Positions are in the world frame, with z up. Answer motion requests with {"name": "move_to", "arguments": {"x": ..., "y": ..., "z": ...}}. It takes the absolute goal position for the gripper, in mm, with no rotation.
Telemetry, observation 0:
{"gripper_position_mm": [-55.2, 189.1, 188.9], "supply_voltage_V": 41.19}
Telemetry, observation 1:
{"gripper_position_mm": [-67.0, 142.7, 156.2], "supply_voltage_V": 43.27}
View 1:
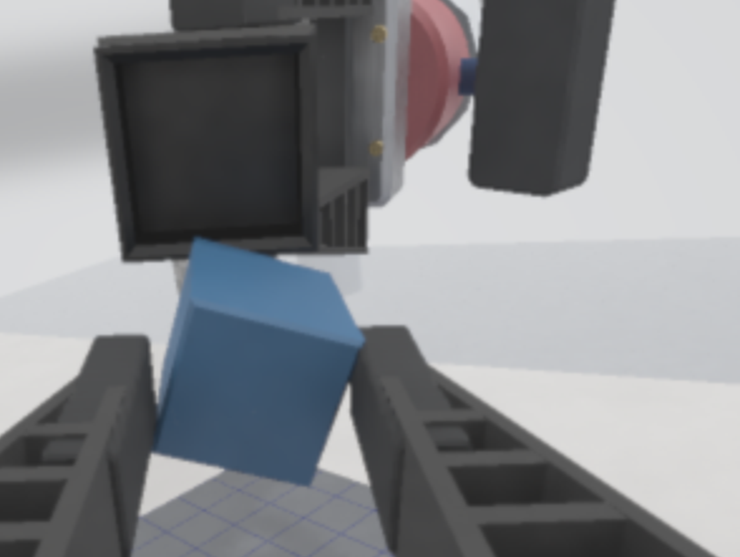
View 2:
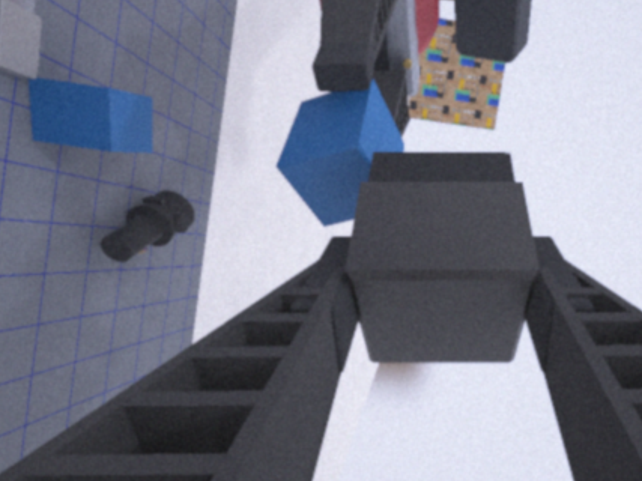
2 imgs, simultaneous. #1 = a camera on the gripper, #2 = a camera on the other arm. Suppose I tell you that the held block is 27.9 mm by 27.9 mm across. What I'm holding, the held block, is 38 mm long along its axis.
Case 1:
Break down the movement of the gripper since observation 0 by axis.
[-11.8, -46.4, -32.7]
